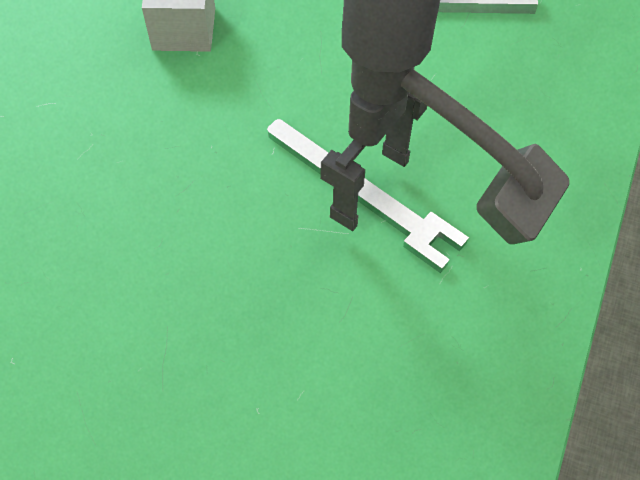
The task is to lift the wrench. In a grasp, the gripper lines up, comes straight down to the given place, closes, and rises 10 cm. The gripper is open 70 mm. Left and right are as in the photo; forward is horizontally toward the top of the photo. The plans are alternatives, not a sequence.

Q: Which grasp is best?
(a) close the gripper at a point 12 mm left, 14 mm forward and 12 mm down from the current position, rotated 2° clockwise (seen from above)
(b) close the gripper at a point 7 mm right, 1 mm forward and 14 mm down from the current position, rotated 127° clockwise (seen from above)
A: (a)

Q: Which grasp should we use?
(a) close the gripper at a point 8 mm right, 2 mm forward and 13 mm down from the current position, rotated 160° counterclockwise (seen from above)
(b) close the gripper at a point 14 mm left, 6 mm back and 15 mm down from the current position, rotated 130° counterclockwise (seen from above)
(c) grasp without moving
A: (a)

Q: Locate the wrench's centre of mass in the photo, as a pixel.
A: (367, 194)

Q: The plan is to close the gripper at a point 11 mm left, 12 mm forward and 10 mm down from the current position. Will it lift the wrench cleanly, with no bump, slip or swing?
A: Yes.

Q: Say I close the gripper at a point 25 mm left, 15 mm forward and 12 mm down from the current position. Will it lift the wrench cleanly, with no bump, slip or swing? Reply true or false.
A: true

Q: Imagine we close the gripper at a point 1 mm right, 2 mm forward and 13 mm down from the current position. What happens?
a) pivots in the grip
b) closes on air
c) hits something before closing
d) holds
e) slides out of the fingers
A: d

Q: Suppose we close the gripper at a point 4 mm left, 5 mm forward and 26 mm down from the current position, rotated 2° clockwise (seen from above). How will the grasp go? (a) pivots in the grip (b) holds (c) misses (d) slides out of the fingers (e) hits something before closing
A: e
